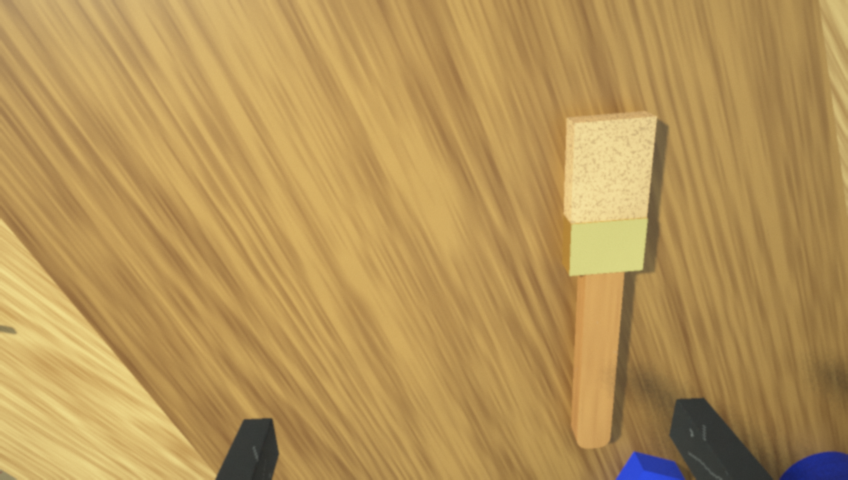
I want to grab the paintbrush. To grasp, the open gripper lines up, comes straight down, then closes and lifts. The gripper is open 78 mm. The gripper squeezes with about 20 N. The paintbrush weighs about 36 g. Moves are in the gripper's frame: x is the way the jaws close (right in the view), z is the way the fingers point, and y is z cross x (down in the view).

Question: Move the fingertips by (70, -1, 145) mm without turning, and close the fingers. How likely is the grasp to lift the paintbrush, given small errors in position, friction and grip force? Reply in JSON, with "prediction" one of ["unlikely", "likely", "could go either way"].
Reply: {"prediction": "likely"}

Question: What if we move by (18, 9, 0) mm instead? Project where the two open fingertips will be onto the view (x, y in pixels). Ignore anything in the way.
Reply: (373, 467) and (754, 448)

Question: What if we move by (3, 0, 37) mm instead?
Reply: (320, 330) and (619, 316)

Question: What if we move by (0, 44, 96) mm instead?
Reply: (346, 341) and (544, 332)

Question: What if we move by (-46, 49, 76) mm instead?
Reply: (214, 390) and (430, 380)

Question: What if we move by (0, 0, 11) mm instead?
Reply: (287, 399) and (649, 383)
